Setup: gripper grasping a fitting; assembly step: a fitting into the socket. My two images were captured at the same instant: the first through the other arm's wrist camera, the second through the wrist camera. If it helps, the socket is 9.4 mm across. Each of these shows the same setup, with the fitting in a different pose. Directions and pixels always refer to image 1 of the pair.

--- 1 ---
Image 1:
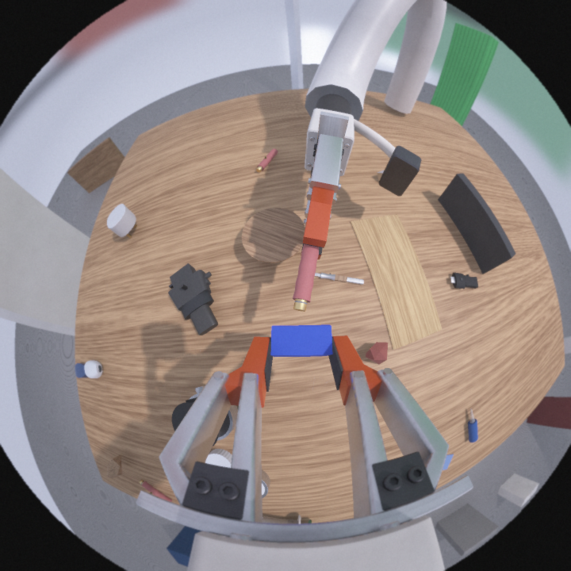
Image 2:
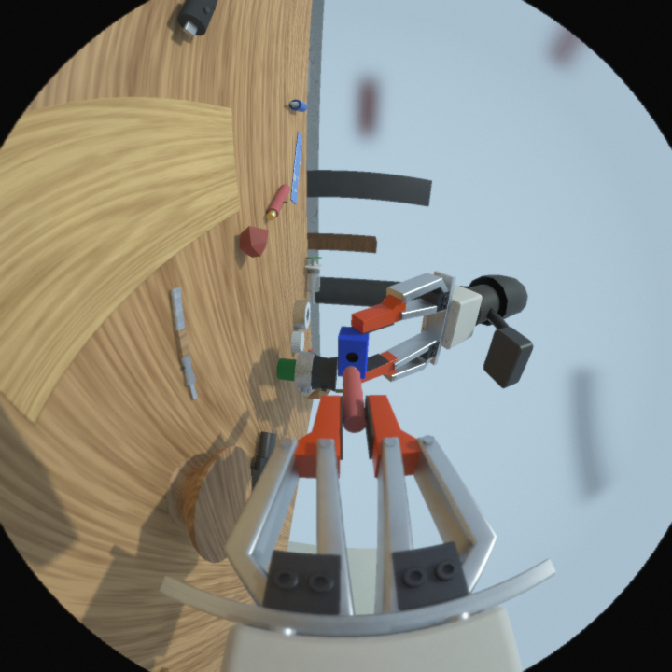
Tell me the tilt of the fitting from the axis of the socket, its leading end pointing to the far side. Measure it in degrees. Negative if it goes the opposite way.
+8.4
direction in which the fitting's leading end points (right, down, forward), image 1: [-0.20, 0.95, -0.22]

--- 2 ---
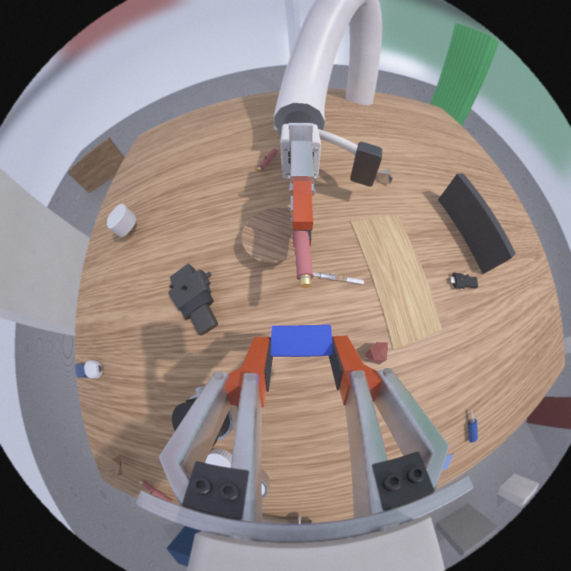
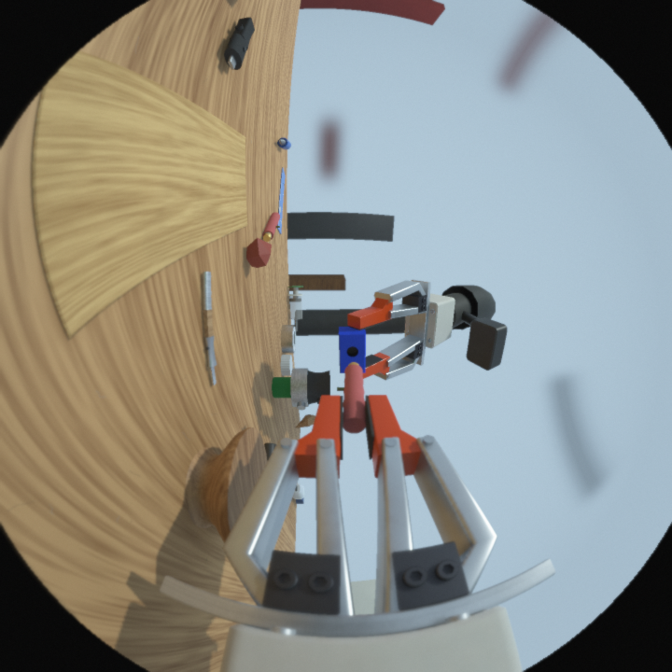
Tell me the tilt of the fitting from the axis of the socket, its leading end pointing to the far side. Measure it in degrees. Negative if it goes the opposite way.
-1.1
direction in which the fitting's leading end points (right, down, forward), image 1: [0.04, 0.91, -0.40]
